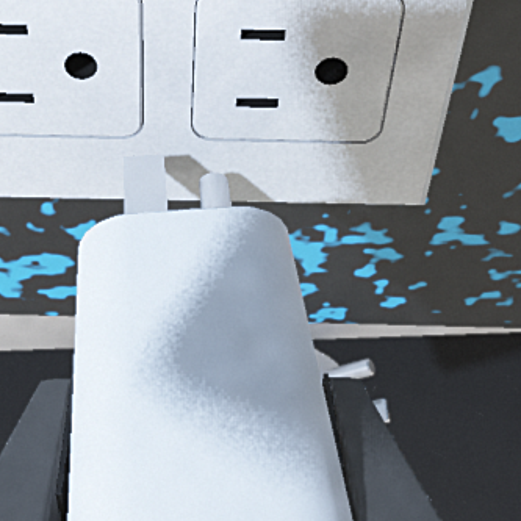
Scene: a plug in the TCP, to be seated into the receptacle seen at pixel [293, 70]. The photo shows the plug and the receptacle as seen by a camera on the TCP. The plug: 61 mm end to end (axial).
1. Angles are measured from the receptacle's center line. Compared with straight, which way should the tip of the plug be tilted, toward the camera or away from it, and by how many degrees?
Away from the camera, 4.7°
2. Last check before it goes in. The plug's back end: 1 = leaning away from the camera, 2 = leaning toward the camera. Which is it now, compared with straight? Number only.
1
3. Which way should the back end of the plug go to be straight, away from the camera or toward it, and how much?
Toward the camera, 4.7 degrees.
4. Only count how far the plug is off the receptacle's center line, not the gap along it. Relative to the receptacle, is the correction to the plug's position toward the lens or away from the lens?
Toward the lens
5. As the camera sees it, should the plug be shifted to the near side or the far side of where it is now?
the near side
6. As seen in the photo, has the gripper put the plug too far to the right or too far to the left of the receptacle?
It has put it too far to the left.
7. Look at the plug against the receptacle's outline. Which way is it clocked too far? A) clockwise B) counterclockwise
B
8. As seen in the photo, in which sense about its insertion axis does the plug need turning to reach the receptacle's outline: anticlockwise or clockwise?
clockwise
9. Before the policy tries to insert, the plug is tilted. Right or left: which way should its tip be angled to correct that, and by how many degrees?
Right, 4.2 degrees
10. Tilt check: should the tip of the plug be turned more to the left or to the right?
right
